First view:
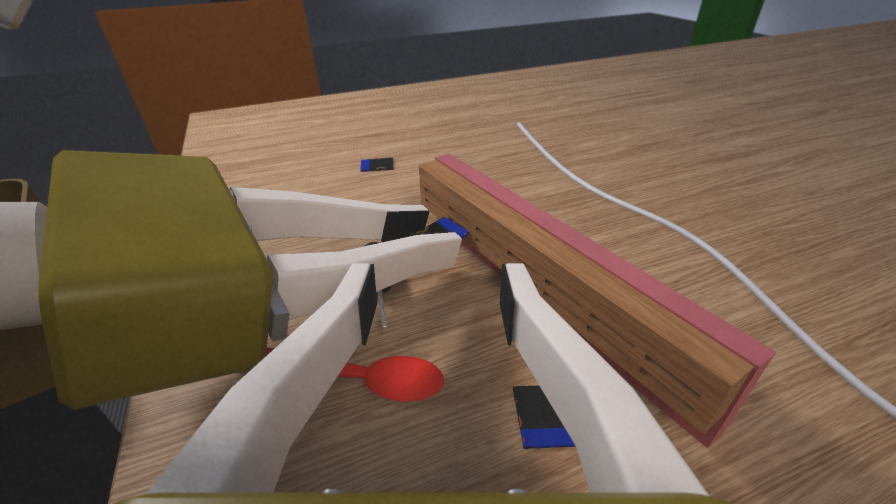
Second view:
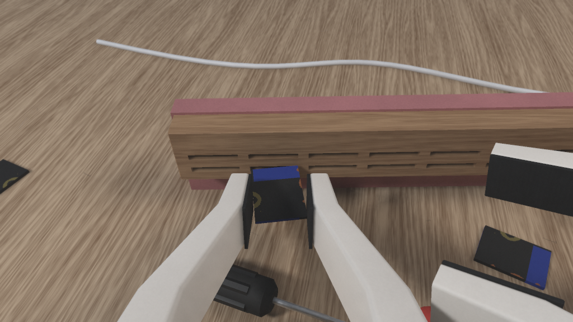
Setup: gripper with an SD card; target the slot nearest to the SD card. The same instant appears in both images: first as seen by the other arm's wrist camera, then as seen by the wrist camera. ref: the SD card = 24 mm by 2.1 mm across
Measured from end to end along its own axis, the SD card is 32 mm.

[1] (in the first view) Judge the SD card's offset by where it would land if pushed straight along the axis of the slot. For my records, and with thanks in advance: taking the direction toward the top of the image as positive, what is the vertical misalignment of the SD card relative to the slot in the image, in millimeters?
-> +1.4 mm
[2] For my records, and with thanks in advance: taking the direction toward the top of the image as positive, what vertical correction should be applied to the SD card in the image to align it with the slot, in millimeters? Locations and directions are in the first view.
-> -1.4 mm
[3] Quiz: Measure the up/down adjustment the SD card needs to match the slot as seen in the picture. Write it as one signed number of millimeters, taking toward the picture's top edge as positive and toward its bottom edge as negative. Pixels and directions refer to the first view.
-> -1.4 mm
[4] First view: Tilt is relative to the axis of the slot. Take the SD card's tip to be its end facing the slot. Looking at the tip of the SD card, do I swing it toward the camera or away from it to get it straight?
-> Toward
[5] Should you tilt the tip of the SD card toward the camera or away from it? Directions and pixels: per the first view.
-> toward
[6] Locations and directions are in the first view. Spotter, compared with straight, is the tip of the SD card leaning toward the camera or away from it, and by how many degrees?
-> Away from the camera, 3°
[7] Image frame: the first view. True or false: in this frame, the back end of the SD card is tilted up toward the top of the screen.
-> False
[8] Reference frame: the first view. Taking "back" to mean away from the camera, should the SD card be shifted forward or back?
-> back
